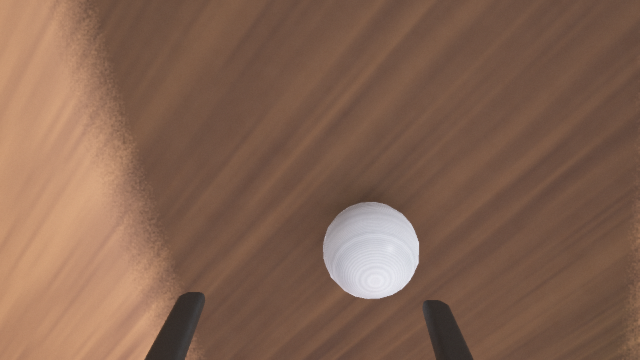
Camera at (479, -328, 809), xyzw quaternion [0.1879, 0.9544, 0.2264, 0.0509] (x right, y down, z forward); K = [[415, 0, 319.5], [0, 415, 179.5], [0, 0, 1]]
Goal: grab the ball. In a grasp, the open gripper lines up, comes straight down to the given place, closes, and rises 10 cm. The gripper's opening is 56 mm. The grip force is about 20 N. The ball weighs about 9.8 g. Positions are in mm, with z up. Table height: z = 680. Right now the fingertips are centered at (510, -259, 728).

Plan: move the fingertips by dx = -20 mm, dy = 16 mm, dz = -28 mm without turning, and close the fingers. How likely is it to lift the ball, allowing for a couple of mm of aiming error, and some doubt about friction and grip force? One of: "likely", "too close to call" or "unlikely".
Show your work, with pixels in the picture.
Open fingertips: (304, 253) and (477, 259)
Their height above the table: 19 mm
Way in: clear.
The fingers overlap it by 12 mm from their tips.
Width at the pads: 30 mm
Once gripped, the pads press on it about 10° from head-on.
Weight: about 9.8 g
Center of mass: (370, 249), 1 mm horizontally from the middle of where it's gripped
The pads can hold that.
Answer: likely

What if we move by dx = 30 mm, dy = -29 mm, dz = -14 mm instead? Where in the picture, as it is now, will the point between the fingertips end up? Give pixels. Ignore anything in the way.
(173, 219)
